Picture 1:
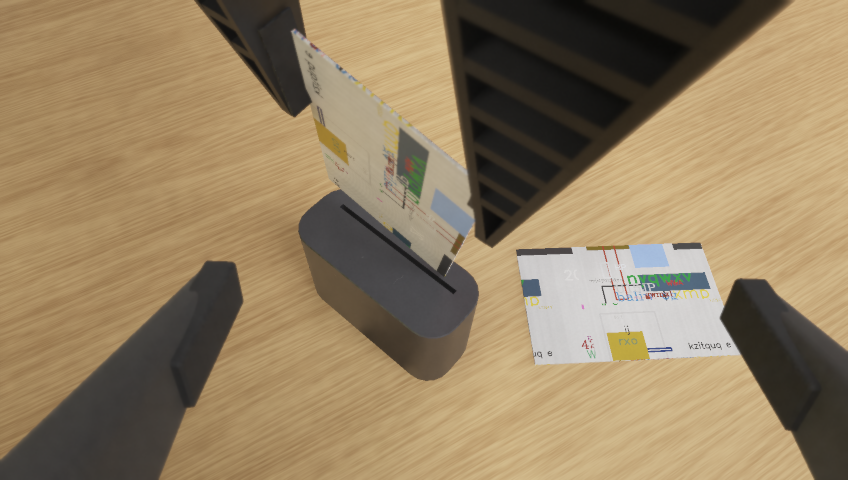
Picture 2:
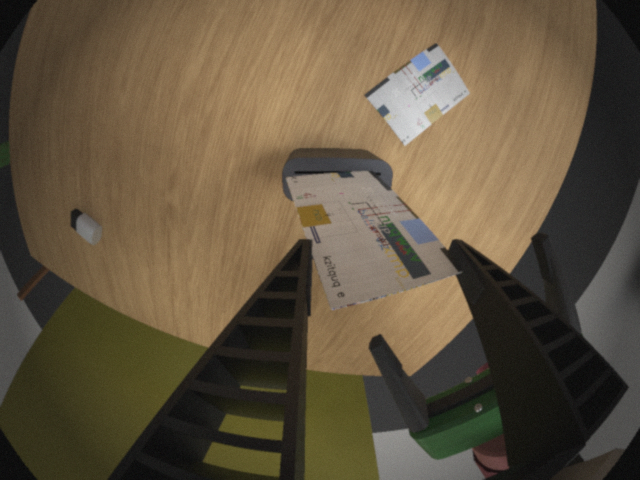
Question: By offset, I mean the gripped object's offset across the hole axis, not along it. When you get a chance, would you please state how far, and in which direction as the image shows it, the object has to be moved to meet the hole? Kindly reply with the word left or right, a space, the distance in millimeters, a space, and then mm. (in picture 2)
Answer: right 5.2 mm
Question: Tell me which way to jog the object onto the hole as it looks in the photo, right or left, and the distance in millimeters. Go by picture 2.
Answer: Right, 5.2 millimeters
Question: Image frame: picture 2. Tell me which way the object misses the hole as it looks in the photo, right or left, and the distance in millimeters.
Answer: Left, 5.2 millimeters
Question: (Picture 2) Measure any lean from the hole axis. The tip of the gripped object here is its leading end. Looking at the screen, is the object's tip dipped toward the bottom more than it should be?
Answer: No
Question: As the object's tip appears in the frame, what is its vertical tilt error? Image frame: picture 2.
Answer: Tip tilted up
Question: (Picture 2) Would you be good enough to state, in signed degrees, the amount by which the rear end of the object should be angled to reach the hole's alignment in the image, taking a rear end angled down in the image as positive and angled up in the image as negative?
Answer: -11°
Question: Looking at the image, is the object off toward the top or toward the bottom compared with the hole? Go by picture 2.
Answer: It's off toward the top of the image.
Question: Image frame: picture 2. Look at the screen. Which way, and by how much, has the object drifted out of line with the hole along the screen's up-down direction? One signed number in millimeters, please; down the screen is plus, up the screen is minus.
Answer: -1.1 mm
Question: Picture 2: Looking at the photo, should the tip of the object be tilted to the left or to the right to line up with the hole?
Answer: To the right.
